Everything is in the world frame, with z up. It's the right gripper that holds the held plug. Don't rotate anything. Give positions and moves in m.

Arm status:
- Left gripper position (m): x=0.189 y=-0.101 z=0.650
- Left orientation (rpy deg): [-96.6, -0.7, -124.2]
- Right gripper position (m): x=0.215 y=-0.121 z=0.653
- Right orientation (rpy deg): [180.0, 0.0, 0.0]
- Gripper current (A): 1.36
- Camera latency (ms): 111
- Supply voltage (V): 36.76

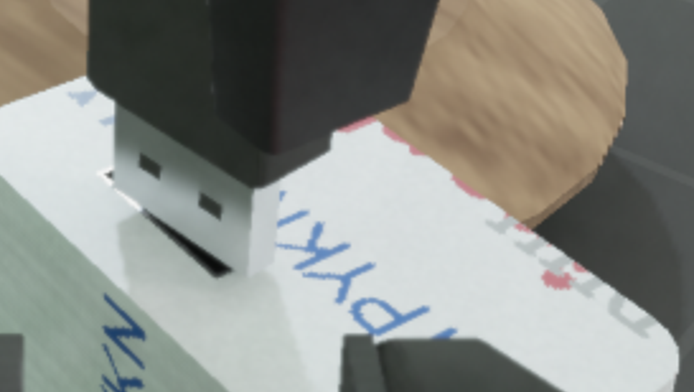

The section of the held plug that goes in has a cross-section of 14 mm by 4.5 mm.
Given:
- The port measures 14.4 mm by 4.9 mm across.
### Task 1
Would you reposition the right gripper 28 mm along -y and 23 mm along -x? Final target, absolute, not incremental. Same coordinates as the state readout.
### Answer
x=0.192 y=-0.149 z=0.653
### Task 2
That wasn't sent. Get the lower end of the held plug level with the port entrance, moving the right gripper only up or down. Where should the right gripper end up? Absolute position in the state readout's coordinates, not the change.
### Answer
x=0.215 y=-0.121 z=0.652
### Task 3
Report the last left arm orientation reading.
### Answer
[-96.6, -0.7, -124.2]
